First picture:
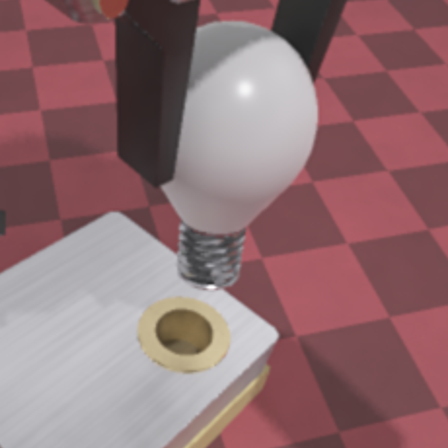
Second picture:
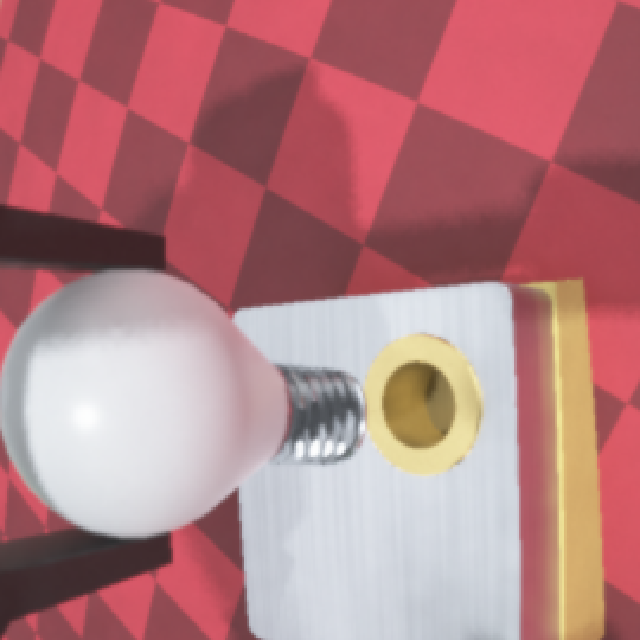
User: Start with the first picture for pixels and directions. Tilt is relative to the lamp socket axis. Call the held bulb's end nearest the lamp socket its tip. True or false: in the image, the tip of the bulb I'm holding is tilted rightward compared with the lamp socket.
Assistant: True
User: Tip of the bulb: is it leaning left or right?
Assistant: Right.
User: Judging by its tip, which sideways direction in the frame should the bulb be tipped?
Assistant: Left
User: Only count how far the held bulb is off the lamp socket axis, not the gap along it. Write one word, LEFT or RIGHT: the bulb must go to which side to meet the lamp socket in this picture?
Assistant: LEFT
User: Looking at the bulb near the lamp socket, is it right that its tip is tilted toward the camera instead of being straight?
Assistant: Yes
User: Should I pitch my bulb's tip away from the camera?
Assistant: Yes.
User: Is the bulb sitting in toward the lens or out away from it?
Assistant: in
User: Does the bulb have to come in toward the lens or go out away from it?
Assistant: out
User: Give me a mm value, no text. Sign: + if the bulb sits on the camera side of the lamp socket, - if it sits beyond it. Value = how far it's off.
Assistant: 1.8
